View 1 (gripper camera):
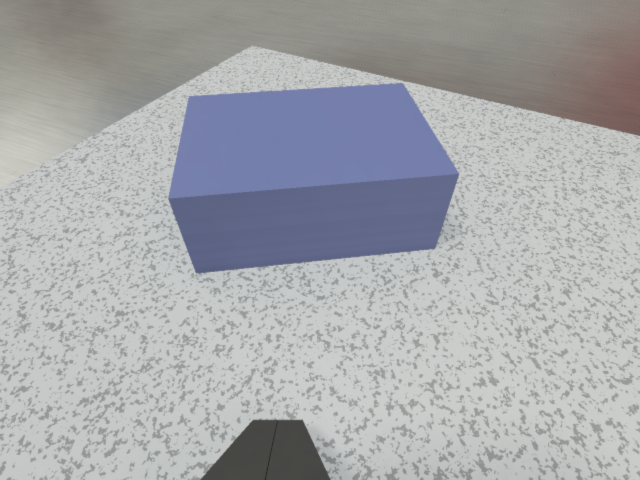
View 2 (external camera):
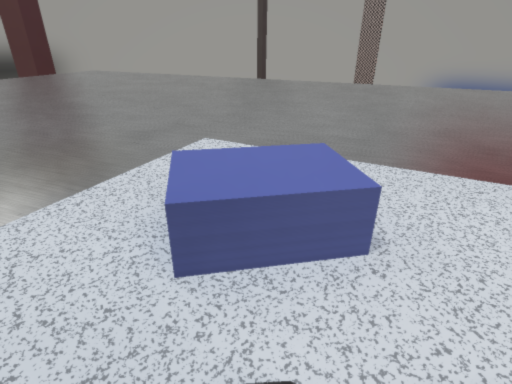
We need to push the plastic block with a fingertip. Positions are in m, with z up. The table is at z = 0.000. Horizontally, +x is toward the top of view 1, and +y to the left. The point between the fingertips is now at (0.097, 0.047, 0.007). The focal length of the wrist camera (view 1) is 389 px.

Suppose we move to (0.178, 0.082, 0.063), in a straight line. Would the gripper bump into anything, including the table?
No

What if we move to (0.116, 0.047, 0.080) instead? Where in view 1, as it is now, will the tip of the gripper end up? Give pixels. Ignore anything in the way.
(248, 123)
